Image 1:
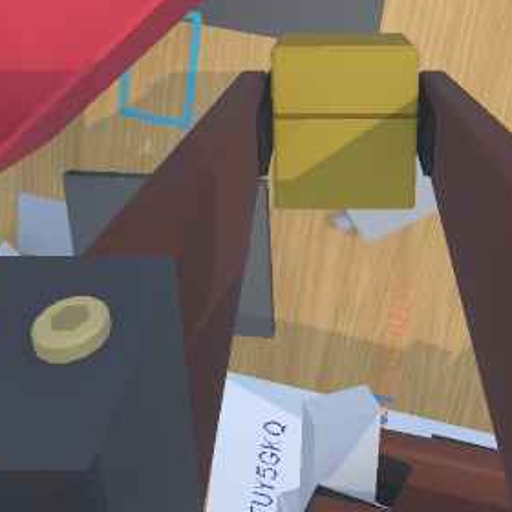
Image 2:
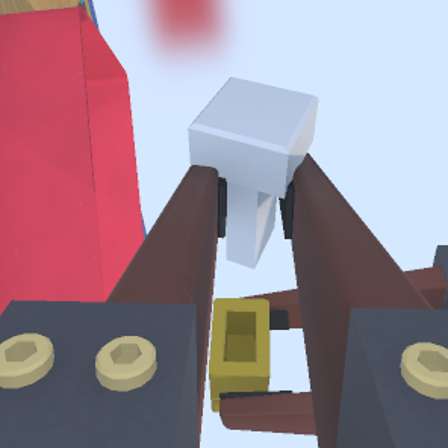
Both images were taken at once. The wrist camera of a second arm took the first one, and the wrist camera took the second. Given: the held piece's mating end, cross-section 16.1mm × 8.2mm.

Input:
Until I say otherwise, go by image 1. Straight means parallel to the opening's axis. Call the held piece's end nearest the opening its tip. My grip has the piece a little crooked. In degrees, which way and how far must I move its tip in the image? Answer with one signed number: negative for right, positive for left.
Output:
3°
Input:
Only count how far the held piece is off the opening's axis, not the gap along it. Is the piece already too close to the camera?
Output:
Yes
